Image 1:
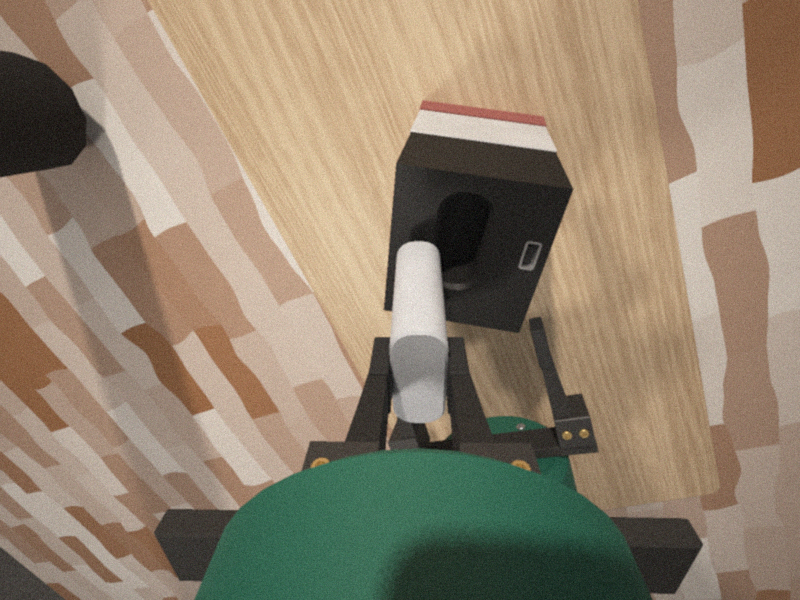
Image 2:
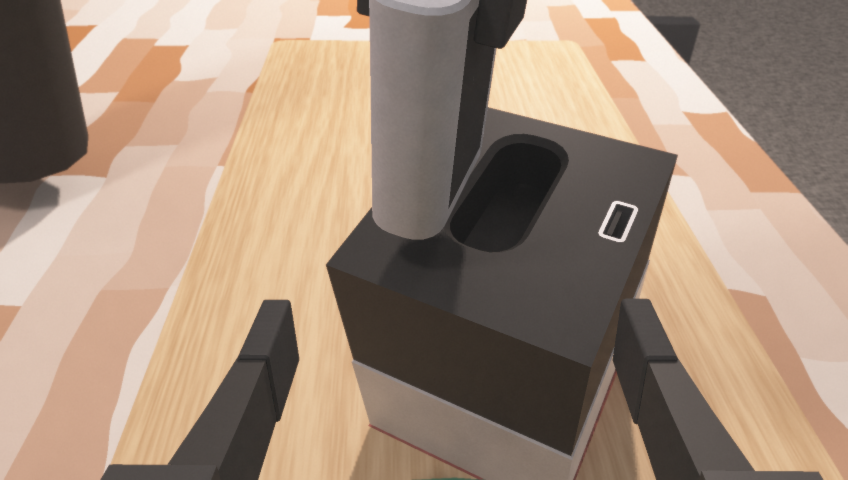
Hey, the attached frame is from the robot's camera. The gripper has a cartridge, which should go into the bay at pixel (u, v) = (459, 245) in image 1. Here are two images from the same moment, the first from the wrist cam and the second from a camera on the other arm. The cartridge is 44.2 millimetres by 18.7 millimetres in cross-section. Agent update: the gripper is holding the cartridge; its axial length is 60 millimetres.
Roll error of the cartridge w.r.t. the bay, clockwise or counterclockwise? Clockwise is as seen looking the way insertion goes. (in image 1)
counterclockwise

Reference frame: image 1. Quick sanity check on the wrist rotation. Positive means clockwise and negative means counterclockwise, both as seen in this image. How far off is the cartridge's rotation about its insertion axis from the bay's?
-7°

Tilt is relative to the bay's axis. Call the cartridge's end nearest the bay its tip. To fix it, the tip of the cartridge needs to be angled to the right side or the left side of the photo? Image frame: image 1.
It needs to be angled to the right side.

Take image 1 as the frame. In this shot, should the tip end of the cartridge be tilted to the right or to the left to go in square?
It should be tilted to the right.

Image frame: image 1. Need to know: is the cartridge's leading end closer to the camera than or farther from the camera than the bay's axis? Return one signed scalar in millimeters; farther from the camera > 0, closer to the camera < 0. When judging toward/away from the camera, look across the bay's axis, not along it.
16.4

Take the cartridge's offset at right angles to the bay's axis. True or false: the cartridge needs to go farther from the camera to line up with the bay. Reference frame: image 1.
False

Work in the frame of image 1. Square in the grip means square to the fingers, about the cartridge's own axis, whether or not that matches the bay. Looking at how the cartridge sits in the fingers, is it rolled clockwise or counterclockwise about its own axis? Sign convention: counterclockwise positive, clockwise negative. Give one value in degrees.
0

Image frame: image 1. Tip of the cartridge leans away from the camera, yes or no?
Yes

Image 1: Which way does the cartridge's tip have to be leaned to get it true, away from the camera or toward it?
Toward
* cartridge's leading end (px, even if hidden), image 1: (418, 284)
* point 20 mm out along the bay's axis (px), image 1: (457, 269)
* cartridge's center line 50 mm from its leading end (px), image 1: (418, 361)
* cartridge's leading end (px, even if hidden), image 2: (429, 180)
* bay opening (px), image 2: (507, 188)
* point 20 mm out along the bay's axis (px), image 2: (509, 132)
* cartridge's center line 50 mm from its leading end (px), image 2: (443, 3)
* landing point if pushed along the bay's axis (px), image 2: (432, 211)
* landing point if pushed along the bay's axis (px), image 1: (421, 270)

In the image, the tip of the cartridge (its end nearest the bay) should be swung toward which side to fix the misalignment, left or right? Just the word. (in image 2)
right

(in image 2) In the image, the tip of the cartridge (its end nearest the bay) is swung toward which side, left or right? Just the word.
left
